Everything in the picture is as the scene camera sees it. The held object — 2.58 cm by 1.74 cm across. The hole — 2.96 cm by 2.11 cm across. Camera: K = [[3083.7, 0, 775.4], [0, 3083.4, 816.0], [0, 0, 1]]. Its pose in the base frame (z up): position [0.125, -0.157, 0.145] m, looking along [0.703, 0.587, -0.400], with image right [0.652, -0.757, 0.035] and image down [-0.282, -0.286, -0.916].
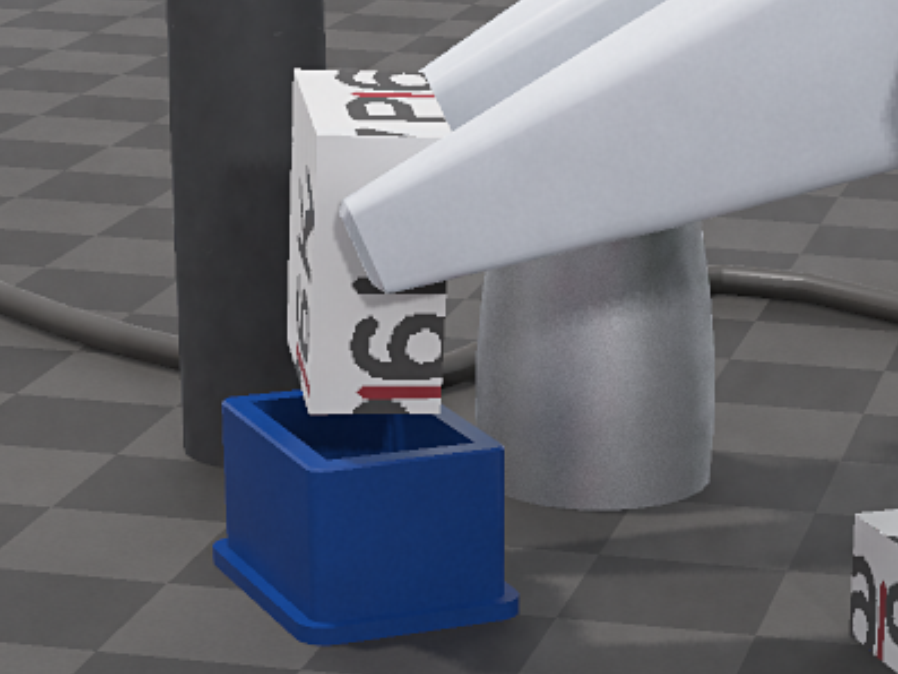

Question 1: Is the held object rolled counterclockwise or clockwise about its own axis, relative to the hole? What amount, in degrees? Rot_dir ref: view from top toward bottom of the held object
Clockwise, 14 degrees
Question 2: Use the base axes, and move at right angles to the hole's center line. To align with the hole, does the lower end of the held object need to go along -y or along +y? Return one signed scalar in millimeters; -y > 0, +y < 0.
0
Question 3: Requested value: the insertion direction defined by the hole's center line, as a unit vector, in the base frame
[0.00, 0.00, -1.00]
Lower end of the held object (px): (361, 375)
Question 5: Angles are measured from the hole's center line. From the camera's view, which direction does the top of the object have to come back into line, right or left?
Left
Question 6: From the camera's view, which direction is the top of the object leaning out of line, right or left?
Right
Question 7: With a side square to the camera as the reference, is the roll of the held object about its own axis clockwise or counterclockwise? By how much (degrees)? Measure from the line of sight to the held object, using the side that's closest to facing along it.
Counterclockwise, 8 degrees
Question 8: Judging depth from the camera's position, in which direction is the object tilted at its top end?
Toward the camera's position
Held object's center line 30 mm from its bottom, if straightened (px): (357, 154)
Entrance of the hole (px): (360, 421)
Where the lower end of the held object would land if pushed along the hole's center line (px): (362, 421)
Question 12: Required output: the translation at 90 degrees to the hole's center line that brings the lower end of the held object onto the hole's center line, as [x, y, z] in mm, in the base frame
[-0.3, 0.1, 0.0]
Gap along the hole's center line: 6 mm
